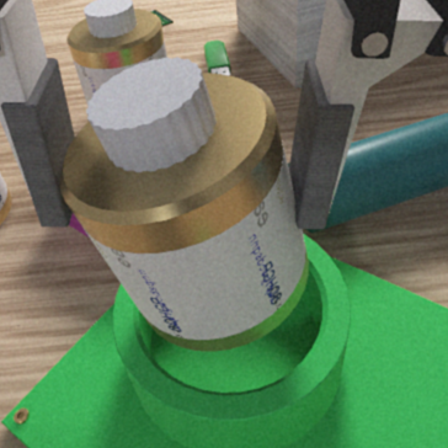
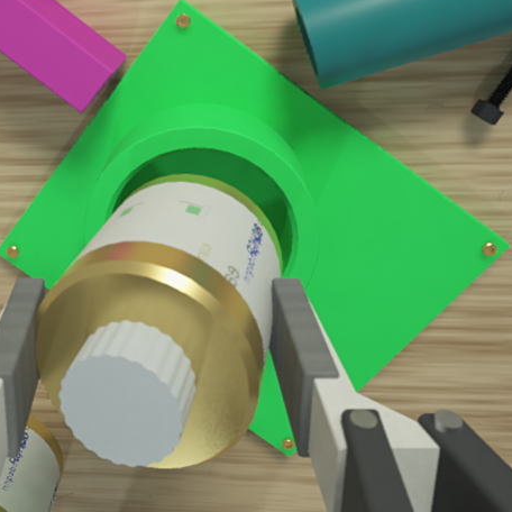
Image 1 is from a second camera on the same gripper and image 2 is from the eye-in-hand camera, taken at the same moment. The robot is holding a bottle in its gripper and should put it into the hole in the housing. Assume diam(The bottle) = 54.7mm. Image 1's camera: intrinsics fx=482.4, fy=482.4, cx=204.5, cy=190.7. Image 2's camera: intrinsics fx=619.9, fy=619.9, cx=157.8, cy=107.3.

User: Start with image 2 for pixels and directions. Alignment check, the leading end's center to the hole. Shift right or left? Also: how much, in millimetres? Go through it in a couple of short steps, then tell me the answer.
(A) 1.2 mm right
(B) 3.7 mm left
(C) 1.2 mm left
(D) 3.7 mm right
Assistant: Leading end at (194, 254), hole at (199, 239)
Gap along the axis ≈ 12.3 mm
Pushed straight in, it lands at (196, 236)
Its miss has a component of 3.6 px left
Scale that way ≈ 3.03 px/mm
Offset = 3.6 / 3.03 = 1.2 mm
Answer: A
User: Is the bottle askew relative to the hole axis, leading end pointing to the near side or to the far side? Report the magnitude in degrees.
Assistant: 1 degree to the near side
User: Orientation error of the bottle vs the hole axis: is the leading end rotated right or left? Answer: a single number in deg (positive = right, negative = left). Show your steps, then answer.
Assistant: Leading end at (194, 254)
50 mm back along its center line: (146, 353)
If it were straight, that would be at (183, 357)
The difference has a component of 36.6 px left
At about 4.23 px/mm, that's 36.6 / 4.23 = 8.7 mm
Its back end leans asin(8.7 / 50) = 10° that way, so its leading end points right
Answer: 10
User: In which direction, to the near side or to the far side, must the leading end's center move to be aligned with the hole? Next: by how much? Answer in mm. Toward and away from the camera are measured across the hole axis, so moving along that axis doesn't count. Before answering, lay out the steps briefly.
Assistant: Image 2: leading end at (194, 254), hole at (199, 239)
Image 1: leading end at (222, 273), hole at (228, 299)
Let g be the gap along the axis, d the offset away from image 2's camera, and s the offset to the right in image 2
s ≈ -1.2 mm
In image 2 it looks 4.6 mm out along the axis: 0.45 g + 0.89 d + 0.01 s = 4.6
In image 1 it looks 8.1 mm out along the axis: 0.56 g - 0.82 d - 0.13 s = 8.1
Solving: g = 12.5 mm, d = -1.1 mm
Answer: 1.1 mm to the far side
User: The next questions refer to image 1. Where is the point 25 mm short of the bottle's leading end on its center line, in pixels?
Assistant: (200, 222)
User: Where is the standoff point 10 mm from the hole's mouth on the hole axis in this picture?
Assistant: (226, 281)
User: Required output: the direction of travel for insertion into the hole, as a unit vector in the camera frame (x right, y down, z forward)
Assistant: [0.11, 0.73, 0.68]
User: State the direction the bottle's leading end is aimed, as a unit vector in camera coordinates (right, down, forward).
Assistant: [0.28, 0.70, 0.66]
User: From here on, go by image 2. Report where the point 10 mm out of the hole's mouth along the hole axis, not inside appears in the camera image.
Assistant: (198, 254)
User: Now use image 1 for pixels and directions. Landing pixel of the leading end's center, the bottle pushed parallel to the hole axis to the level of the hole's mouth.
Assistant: (225, 296)
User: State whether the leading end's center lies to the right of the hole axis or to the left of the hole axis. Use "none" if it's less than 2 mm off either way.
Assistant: none
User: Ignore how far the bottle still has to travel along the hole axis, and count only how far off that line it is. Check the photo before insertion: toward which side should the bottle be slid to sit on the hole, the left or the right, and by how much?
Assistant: The right, 1.0 mm
